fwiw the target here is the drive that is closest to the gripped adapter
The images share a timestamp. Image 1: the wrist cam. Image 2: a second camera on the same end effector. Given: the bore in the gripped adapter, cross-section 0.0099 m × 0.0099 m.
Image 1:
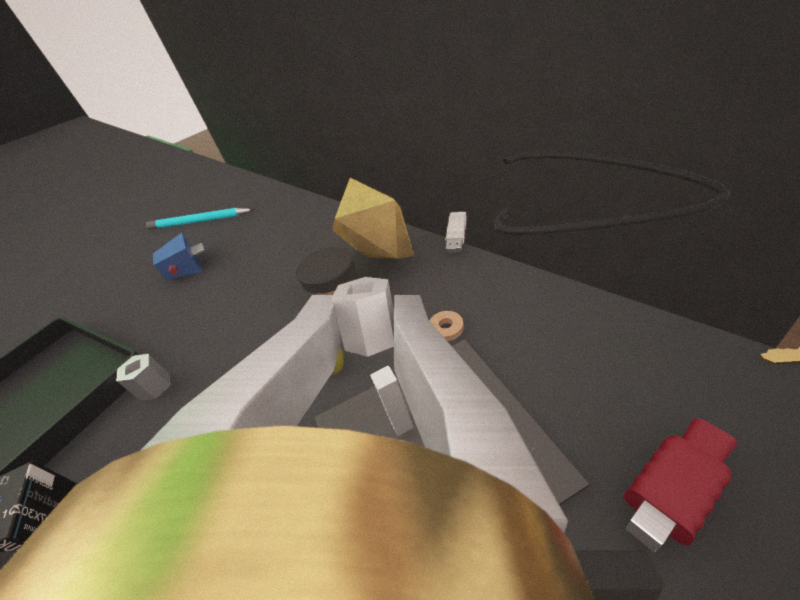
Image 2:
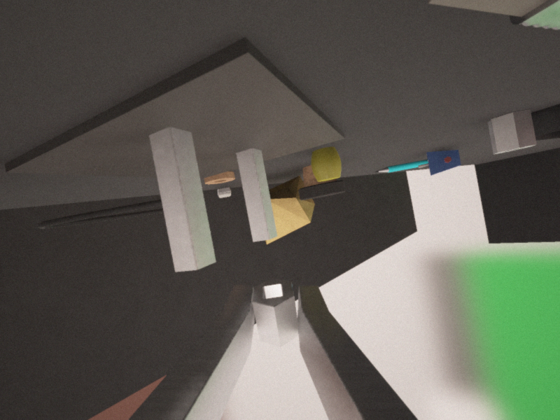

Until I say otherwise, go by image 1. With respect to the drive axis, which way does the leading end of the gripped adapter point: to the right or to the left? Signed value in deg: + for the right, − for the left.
-8

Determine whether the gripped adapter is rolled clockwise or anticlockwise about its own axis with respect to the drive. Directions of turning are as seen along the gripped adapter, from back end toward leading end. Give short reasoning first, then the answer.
Across its leading end, its midline runs from [347, 343] to [396, 338]
Matched to the drive, that would run from [348, 349] to [394, 333]
So it's rolled about 26° clockwise
Answer: clockwise

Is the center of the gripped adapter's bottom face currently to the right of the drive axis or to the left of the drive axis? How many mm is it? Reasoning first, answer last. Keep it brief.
Leading end at [371, 341], drive at [383, 377]
Gap along the axis ≈ 25.9 mm
Pushed straight on, it lands at [385, 377]
Its miss has a component of 2.3 px to the right
Scale that way ≈ 2.21 px/mm
Offset = 2.3 / 2.21 = 1.0 mm
Answer: right, 1.0 mm

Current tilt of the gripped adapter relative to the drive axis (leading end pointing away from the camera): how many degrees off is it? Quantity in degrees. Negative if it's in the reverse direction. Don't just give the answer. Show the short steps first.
If it were straight, the gripped adapter would be seen about 43° from end-on
It's seen about 60° from end-on
Its back end leans 60 - 43 = 17° further from the camera, so its leading end points nearer to the camera
Answer: -17
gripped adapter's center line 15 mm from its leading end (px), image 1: [365, 308]
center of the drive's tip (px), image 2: [265, 238]
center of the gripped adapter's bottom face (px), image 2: [272, 291]
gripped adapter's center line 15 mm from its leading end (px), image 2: [276, 315]
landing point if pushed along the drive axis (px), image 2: [262, 239]

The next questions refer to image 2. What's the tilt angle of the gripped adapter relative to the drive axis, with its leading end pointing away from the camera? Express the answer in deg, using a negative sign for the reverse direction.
-18
